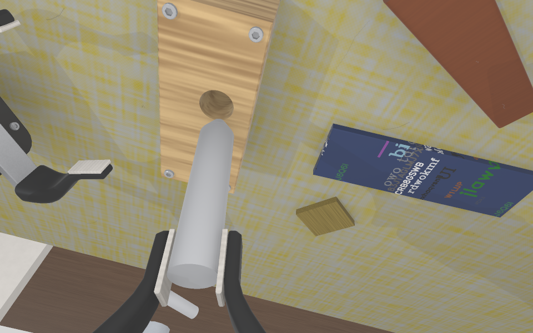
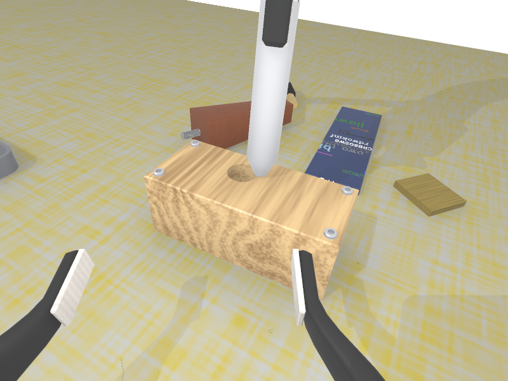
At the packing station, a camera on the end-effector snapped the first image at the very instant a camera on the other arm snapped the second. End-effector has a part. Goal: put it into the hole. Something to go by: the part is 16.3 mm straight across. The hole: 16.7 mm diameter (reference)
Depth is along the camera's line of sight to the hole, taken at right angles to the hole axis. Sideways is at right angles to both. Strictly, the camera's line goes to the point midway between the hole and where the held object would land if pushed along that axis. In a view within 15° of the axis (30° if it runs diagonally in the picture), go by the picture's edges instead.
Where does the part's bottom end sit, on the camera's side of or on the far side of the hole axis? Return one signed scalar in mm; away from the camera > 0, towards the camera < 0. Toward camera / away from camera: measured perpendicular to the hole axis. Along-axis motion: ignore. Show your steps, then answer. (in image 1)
Image 1: tip at (219, 124), hole at (216, 105)
Image 2: tip at (260, 173), hole at (242, 172)
Let g be the gap along the axis, d the offset away from image 1's camera, and s the offset to the right in image 1
s ≈ 4.4 mm
In image 1 it looks 7.7 mm out along the axis: 0.59 g + 0.81 d - 0.02 s = 7.7
In image 2 it looks -0.2 mm out along the axis: 0.81 g - 0.35 d + 0.46 s = -0.2
Solving: g = 1.1 mm, d = 8.8 mm
=> 8.8
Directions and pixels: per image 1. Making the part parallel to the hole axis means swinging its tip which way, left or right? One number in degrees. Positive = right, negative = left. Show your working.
Tip at (219, 124)
50 mm back along its center line: (205, 201)
If it were straight, that would be at (189, 200)
The difference has a component of 15.7 px right
At about 2.64 px/mm, that's 15.7 / 2.64 = 5.9 mm
Its back end leans asin(5.9 / 50) = 7° that way, so its tip points left
=> 7
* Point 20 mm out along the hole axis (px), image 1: (205, 130)
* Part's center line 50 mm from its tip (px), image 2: (271, 78)
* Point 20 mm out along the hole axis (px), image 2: (243, 140)
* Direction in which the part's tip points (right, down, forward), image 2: [-0.09, 0.85, 0.52]
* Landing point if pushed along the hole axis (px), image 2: (260, 175)
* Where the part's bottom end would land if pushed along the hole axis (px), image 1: (219, 122)
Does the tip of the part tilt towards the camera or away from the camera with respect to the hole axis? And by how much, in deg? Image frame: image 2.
Towards, 7 degrees
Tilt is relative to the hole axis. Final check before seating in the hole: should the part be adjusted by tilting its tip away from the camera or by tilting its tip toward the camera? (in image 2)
It should be adjusted by tilting its tip 7° away from the camera.
